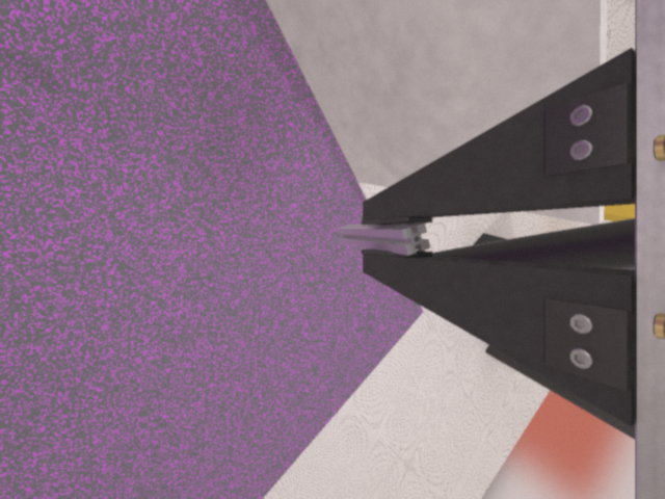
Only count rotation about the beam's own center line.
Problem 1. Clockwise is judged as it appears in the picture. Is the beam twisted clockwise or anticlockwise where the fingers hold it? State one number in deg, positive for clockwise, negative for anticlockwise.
-15
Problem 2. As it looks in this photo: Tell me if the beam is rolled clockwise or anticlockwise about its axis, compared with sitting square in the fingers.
Anticlockwise
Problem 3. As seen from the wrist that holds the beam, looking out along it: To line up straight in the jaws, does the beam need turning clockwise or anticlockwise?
Clockwise
